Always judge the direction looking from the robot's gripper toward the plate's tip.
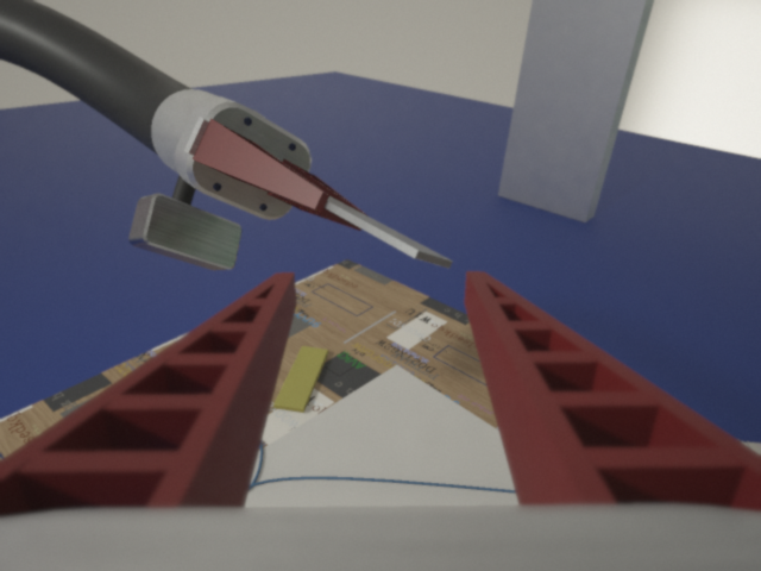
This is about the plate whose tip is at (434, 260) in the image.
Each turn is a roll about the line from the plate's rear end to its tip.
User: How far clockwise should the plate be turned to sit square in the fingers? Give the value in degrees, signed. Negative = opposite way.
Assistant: -6.1
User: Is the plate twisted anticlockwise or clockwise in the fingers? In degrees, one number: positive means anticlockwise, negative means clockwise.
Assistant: -6.1
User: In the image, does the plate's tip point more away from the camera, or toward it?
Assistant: Toward
